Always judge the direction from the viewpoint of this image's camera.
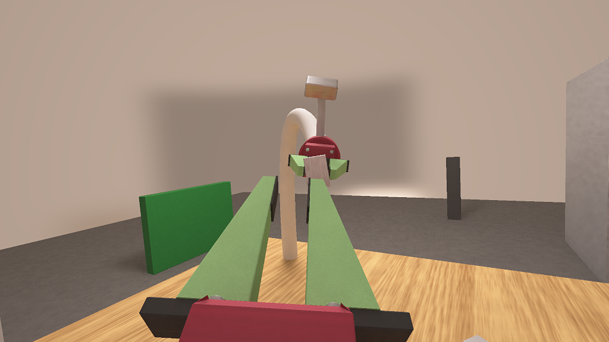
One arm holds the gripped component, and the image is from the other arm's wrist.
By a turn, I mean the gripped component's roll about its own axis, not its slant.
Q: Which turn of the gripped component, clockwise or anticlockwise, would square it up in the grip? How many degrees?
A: Clockwise, 15 deg

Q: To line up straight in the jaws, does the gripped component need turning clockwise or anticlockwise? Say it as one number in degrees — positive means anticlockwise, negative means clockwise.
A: -15
